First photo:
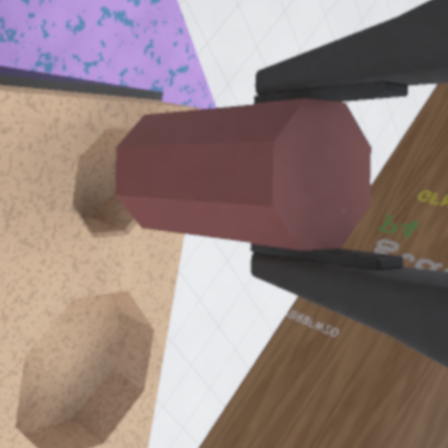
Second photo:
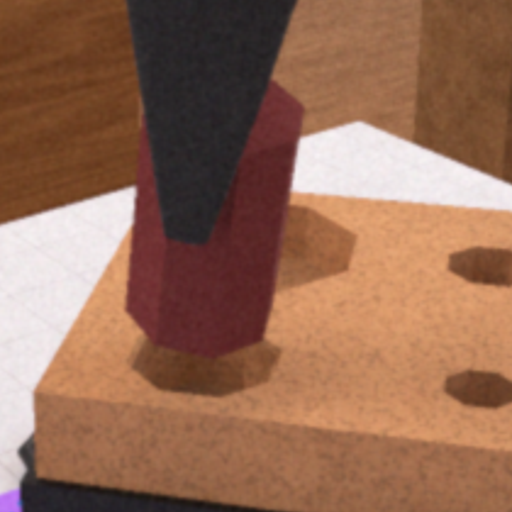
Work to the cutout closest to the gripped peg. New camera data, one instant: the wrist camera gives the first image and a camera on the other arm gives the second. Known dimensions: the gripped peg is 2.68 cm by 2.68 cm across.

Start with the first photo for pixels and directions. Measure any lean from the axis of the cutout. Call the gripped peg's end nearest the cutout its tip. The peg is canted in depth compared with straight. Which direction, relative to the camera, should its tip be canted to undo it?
Toward the camera

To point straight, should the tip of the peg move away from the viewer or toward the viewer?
toward

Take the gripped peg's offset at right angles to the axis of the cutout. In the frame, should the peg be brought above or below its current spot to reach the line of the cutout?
Below

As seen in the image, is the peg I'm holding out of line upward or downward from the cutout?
upward

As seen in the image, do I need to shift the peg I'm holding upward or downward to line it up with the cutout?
downward

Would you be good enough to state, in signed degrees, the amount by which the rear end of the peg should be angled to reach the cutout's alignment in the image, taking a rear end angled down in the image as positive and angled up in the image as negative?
+9°

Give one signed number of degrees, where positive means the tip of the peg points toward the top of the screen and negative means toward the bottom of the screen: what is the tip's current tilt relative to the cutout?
-9

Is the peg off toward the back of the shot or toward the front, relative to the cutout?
Toward the front

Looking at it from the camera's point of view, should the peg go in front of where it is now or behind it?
behind

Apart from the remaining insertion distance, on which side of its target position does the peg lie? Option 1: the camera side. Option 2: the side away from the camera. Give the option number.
1
